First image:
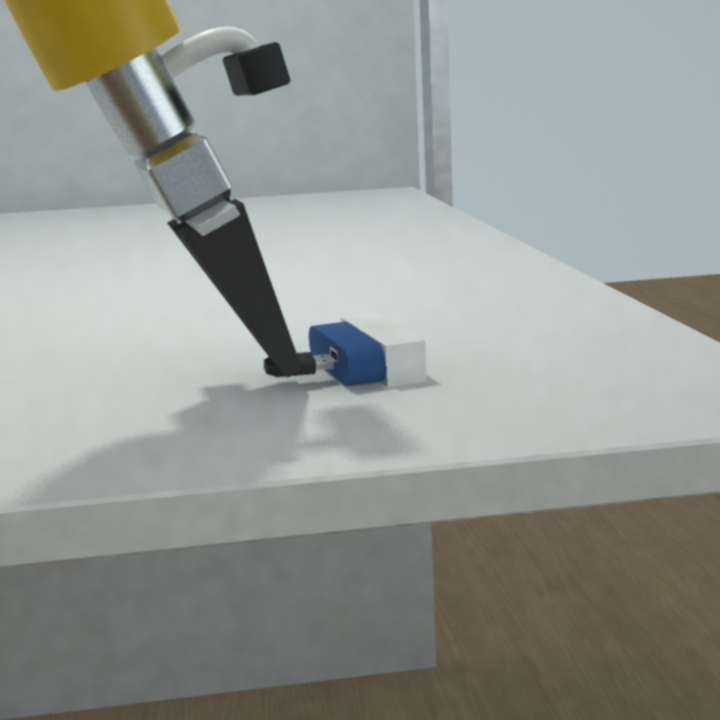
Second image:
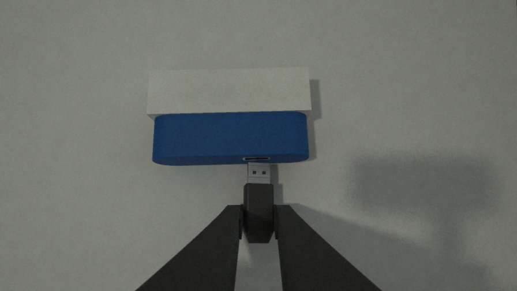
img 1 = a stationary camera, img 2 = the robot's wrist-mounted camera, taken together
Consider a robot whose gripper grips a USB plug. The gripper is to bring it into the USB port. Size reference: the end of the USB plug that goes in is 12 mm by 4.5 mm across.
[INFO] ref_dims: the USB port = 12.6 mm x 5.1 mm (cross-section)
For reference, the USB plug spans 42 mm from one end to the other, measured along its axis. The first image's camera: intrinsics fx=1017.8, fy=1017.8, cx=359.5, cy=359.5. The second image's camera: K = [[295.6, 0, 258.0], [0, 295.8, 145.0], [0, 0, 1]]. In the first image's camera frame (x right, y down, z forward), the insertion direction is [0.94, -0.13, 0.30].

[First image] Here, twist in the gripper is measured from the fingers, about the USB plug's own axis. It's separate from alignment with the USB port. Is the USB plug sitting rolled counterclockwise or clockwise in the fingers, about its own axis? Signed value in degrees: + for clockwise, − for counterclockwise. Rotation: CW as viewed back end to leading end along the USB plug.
+11
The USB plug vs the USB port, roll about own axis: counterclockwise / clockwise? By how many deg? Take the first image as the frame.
Clockwise, 11 degrees
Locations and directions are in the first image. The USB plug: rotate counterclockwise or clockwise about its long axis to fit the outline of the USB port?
Counterclockwise
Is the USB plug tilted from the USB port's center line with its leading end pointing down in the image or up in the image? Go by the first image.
Down
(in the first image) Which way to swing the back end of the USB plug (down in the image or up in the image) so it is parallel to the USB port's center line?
Down
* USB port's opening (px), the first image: [333, 354]
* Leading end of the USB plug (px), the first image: [331, 361]
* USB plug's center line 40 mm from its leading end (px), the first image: [268, 366]
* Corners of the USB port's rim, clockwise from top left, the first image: [330, 348], [336, 353], [337, 361], [331, 356]
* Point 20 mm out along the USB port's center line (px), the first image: [302, 359]
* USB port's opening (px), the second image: [256, 158]
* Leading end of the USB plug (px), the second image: [258, 163]
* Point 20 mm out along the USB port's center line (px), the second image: [257, 195]
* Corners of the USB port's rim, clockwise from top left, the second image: [244, 157], [268, 157], [267, 159], [245, 159]
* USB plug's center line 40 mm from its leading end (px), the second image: [258, 238]
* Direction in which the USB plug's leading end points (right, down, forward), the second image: [0.00, -0.96, 0.29]
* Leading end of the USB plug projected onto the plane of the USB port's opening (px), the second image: [258, 159]
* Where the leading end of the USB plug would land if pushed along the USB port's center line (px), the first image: [334, 360]
